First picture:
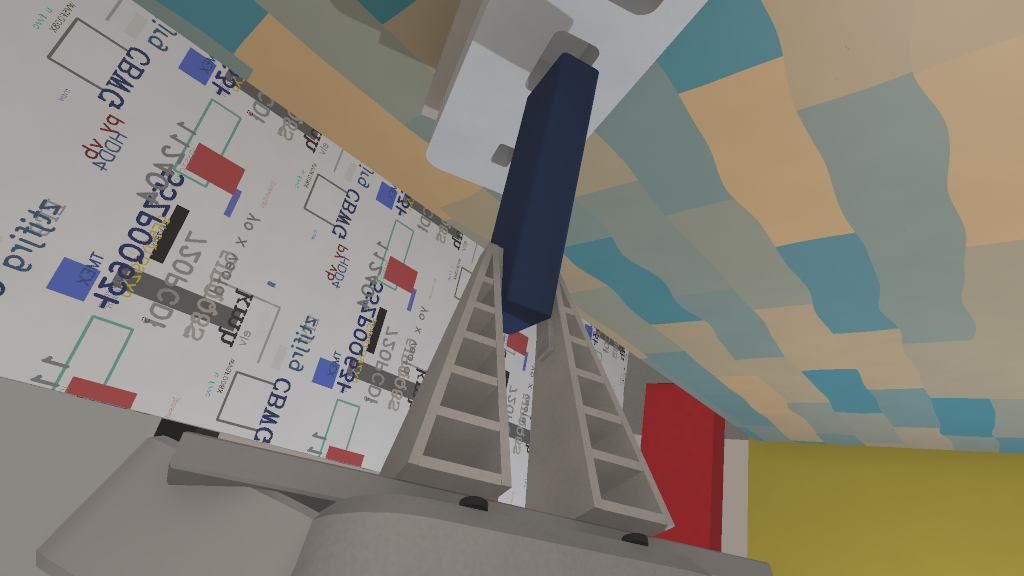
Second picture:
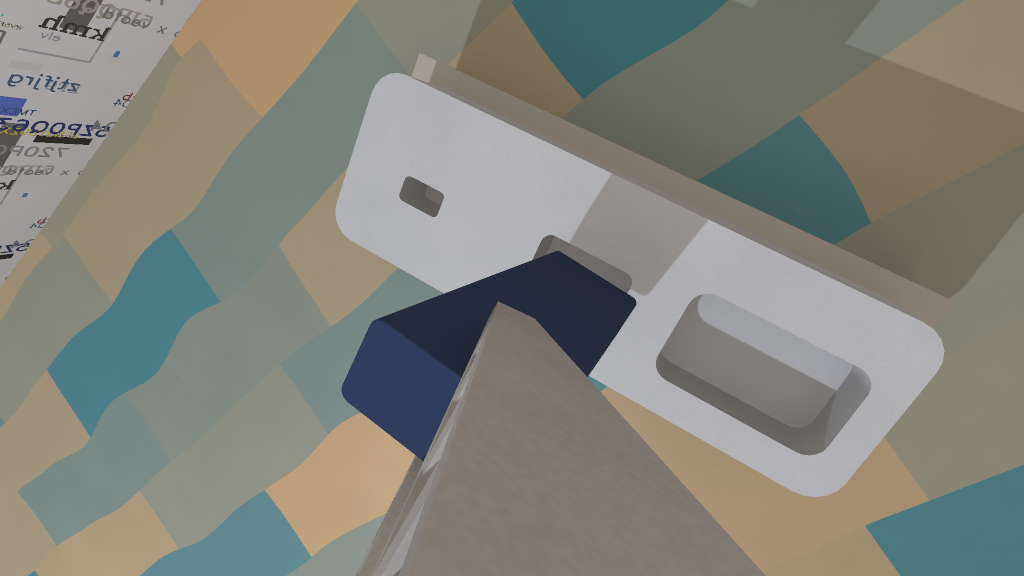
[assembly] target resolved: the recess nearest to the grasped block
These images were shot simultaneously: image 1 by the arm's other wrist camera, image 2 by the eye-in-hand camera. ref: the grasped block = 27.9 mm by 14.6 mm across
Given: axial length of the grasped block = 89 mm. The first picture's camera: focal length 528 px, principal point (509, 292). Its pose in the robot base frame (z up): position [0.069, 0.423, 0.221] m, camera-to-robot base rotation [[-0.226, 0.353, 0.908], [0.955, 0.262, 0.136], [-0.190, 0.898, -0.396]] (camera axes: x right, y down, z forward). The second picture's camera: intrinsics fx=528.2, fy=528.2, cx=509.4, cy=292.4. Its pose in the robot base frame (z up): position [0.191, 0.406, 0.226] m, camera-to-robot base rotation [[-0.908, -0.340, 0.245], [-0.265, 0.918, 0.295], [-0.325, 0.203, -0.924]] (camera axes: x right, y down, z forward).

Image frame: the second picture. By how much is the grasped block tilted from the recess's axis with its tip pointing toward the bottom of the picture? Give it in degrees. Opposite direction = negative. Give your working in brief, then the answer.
Tip at (583, 295)
50 mm back along its center line: (526, 340)
If it were straight, that would be at (534, 346)
The difference has a component of 5.3 px toward the top of the picture
At about 4.74 px/mm, that's 5.3 / 4.74 = 1.1 mm
Its back end leans asin(1.1 / 50) = 1° that way, so its tip points toward the bottom of the picture
Final answer: 1
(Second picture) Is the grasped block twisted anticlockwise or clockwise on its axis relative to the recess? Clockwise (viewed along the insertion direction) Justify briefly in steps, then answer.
Across its tip, its midline runs from (543, 269) to (625, 321)
Matched to the recess, that would run from (542, 272) to (627, 319)
So it's rolled about 4° clockwise
Final answer: clockwise
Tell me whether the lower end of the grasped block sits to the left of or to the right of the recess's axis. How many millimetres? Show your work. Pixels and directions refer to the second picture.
Tip at (583, 295), recess at (577, 279)
Gap along the axis ≈ 12.5 mm
Pushed straight in, it lands at (591, 286)
Its miss has a component of 14.4 px to the right
Scale that way ≈ 3.19 px/mm
Offset = 14.4 / 3.19 = 4.5 mm
Final answer: 4.5 mm right
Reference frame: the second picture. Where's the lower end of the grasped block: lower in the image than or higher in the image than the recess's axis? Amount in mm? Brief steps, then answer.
Tip at (583, 295), recess at (577, 279)
Gap along the axis ≈ 12.5 mm
Pushed straight in, it lands at (591, 286)
Its miss has a component of 6.7 px toward the bottom of the picture
Scale that way ≈ 3.15 px/mm
Offset = 6.7 / 3.15 = 2.1 mm
Final answer: 2.1 mm lower
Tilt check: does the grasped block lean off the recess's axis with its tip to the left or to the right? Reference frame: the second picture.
right
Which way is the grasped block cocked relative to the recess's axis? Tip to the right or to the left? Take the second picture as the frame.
right
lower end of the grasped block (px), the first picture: (561, 86)
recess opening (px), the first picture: (560, 69)
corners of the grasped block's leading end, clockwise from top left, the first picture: (564, 50), (601, 71), (559, 116), (525, 99)
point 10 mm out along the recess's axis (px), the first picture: (556, 90)
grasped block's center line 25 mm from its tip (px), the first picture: (548, 143)
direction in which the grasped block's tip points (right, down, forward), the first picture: [0.21, -0.91, 0.36]
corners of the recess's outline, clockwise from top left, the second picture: (545, 231), (636, 277), (608, 327), (522, 280)
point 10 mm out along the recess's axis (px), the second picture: (570, 285)
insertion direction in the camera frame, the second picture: [0.32, -0.20, 0.92]
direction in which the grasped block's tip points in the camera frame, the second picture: [0.36, -0.18, 0.92]
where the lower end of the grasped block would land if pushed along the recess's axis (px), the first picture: (566, 60)
